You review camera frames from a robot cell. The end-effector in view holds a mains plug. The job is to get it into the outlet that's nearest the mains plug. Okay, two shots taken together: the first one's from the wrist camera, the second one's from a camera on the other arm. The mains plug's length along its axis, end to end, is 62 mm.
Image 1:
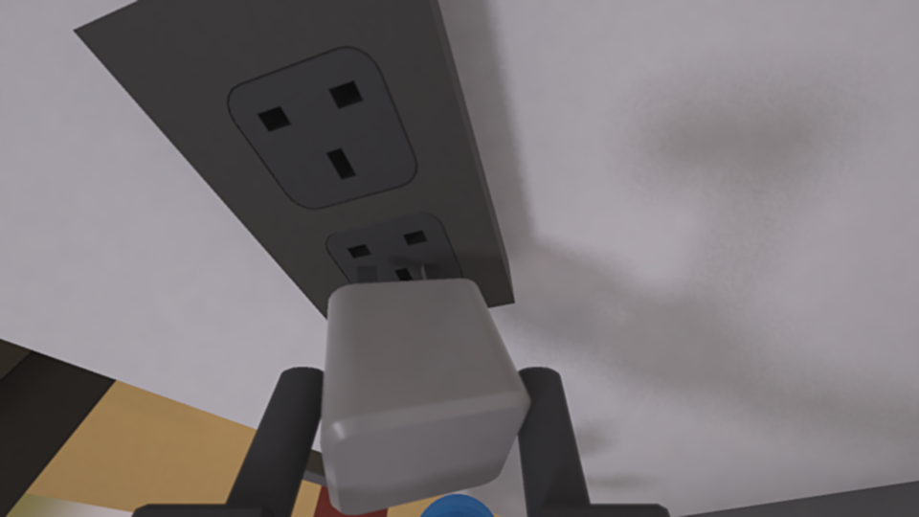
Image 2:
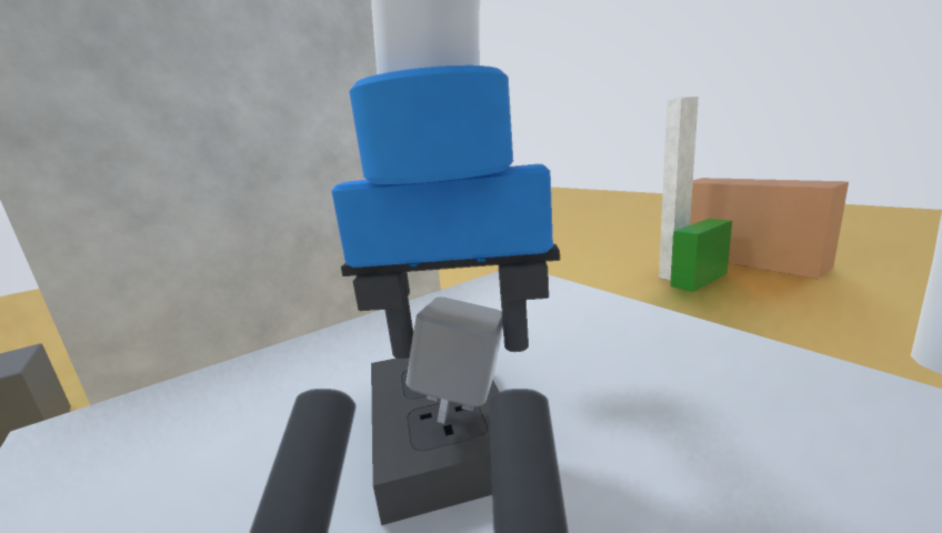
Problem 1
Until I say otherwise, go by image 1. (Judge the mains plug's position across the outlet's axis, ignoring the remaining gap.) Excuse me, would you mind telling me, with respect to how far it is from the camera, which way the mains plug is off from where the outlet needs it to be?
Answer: Too far from the camera
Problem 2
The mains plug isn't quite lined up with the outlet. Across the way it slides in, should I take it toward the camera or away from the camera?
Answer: toward
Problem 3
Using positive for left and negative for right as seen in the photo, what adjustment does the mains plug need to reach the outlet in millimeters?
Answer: +2 mm
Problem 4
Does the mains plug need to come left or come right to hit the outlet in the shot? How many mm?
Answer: Left, 2 mm
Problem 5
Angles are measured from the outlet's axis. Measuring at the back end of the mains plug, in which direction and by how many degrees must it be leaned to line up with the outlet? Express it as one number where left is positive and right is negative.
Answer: +13°
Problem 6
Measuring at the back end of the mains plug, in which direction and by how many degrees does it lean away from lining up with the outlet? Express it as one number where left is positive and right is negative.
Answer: -13°
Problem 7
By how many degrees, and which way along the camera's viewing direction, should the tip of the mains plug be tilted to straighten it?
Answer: 9° toward the camera
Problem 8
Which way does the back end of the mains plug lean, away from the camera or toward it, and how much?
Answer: Toward the camera, 9 degrees.
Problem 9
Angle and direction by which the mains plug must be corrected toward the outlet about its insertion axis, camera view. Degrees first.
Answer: 25° counterclockwise
